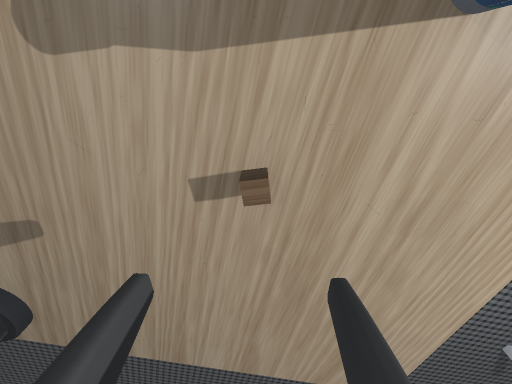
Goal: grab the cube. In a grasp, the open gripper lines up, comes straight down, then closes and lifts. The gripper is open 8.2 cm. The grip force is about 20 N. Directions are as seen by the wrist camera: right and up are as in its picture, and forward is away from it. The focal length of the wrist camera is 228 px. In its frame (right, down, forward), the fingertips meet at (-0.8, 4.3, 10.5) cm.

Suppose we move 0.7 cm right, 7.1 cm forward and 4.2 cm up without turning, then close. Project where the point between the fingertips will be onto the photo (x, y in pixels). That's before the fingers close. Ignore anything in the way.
(255, 194)

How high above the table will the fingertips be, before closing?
2.6 cm

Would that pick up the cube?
No.
